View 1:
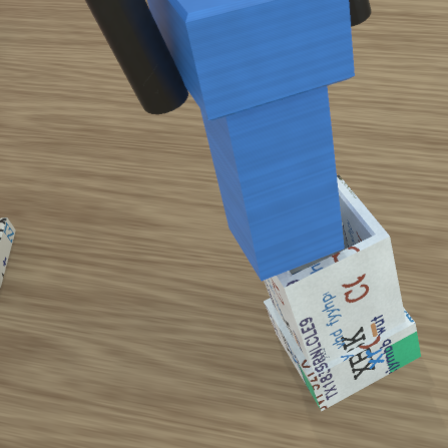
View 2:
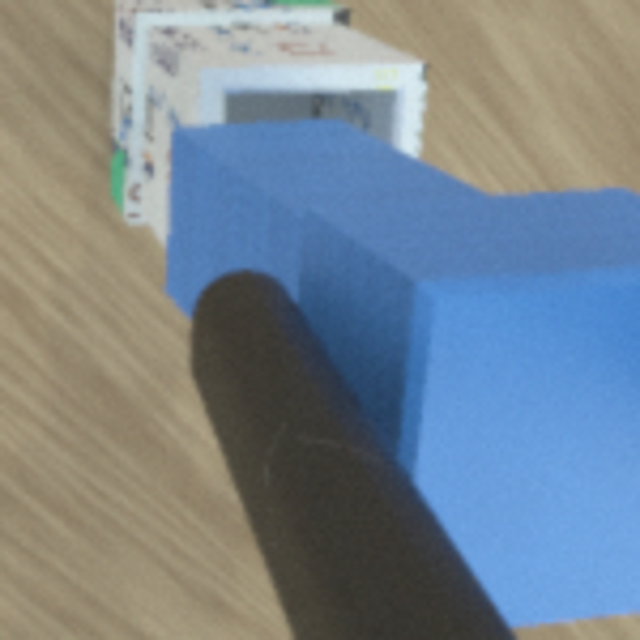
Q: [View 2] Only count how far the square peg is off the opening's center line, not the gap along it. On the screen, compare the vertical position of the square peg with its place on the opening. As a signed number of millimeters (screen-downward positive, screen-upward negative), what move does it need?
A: -3 mm
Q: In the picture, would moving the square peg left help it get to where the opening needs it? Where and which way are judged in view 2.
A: No
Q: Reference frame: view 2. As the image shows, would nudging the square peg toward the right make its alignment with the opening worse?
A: No
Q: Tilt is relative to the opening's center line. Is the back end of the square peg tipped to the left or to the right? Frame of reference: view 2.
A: right
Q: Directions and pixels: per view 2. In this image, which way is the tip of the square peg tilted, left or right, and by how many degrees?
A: Left, 6 degrees
